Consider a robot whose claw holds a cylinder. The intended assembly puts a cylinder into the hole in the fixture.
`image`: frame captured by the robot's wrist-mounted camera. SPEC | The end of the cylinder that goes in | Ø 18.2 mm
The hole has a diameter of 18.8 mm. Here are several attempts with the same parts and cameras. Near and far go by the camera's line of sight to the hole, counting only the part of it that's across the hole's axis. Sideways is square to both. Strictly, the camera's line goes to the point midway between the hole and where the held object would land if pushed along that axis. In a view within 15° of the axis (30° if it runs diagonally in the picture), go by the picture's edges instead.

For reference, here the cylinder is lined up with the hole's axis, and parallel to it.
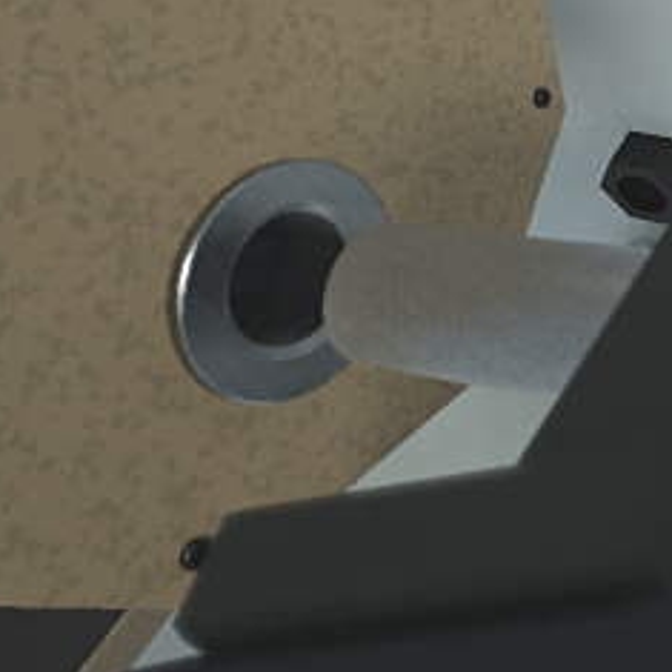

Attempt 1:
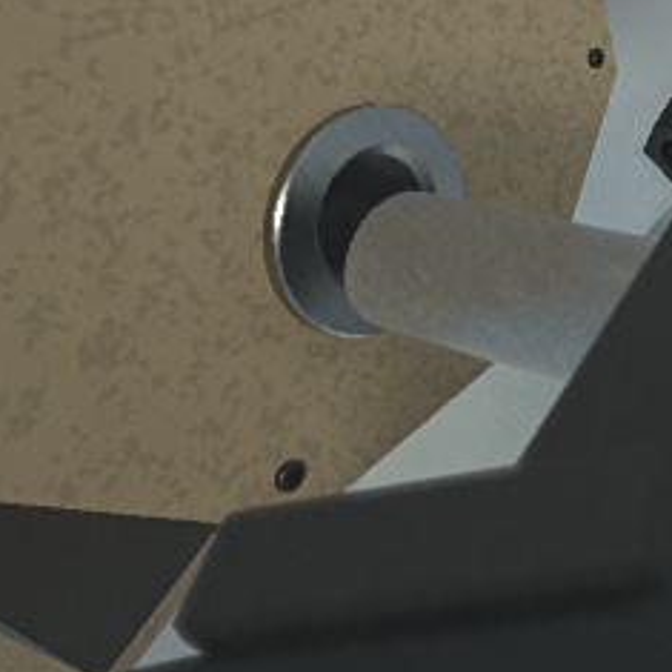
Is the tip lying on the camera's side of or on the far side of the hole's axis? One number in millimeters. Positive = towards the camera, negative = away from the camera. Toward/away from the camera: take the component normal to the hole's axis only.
+4.1
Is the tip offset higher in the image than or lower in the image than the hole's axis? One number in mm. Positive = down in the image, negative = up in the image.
+5.0
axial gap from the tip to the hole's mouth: 10.9 mm

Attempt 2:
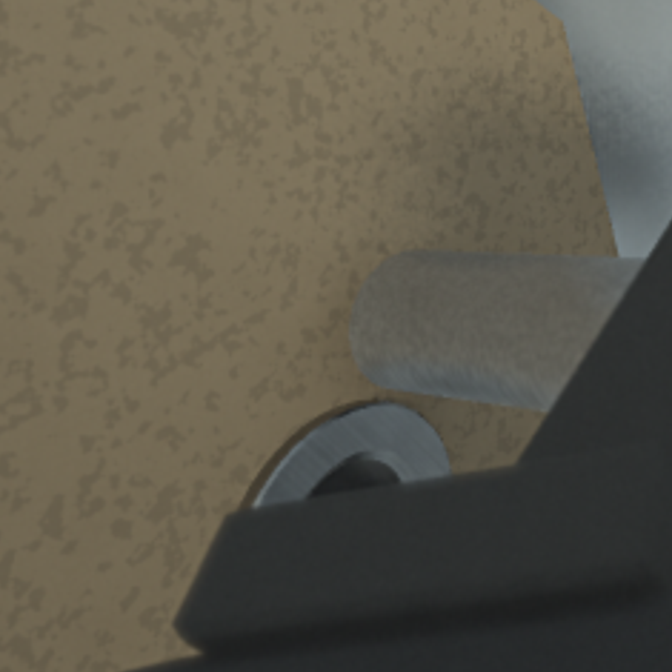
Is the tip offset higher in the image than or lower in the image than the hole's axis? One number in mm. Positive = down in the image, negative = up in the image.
-27.1
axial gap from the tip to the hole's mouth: 2.8 mm

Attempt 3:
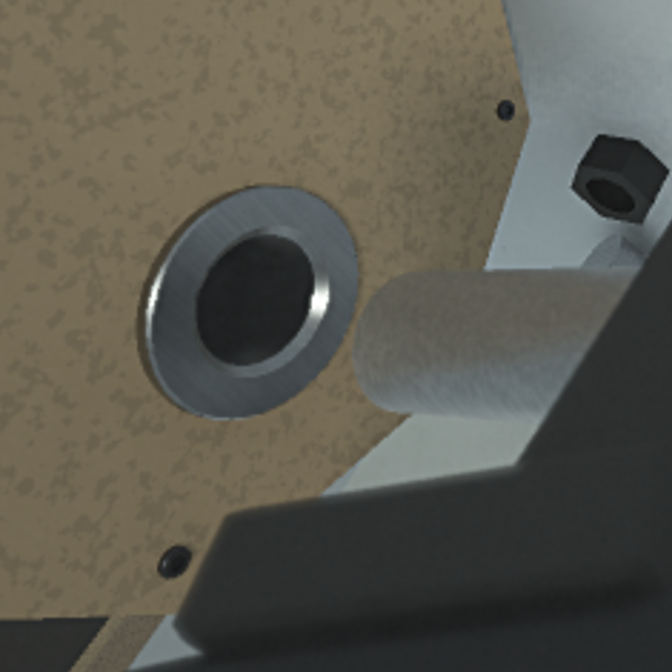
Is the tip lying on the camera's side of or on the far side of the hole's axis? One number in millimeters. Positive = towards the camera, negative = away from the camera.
-2.9
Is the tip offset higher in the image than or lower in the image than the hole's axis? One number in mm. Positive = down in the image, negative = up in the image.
+1.9
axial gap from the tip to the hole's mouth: 27.9 mm

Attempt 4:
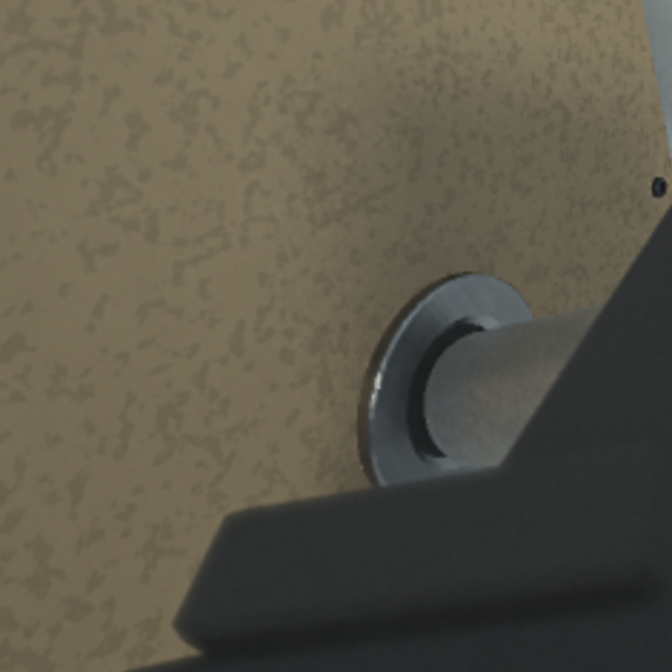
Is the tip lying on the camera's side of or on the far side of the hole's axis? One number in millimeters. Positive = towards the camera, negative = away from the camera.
+1.7
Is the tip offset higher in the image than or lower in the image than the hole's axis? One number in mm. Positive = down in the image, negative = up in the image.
+0.4
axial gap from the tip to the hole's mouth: 5.6 mm

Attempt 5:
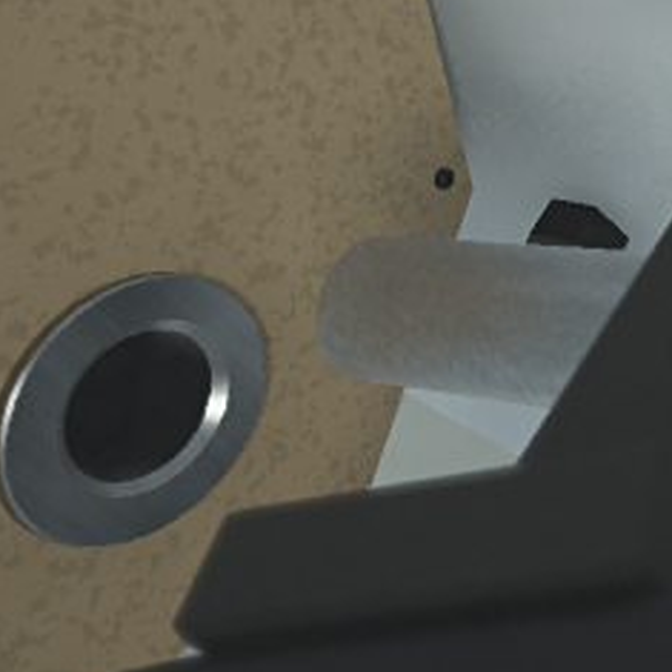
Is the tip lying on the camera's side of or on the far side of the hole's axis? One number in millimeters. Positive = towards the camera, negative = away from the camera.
-7.6
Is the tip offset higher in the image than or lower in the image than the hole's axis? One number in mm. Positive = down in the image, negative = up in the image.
-16.5
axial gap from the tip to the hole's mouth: 25.4 mm
